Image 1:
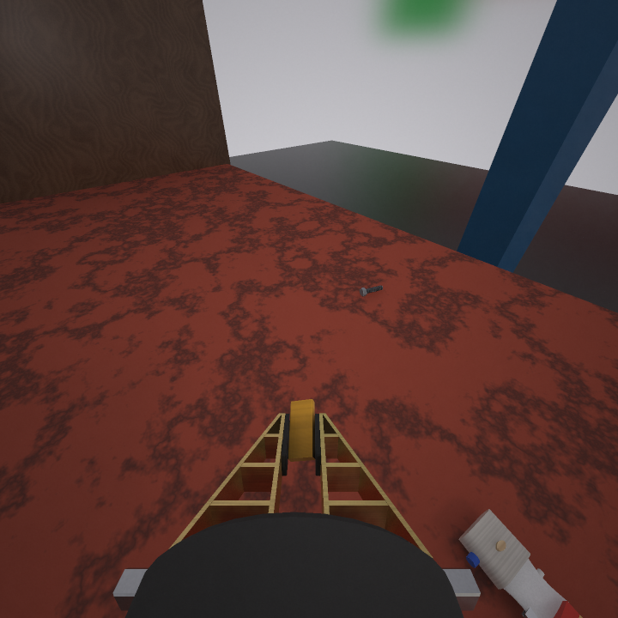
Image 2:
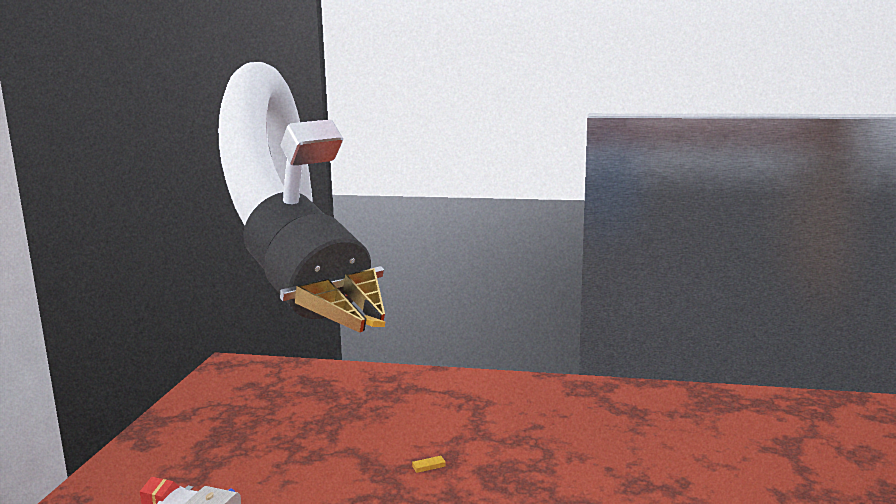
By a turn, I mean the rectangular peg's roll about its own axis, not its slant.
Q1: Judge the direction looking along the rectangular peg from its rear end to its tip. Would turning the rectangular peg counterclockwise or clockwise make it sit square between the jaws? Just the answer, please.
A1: clockwise
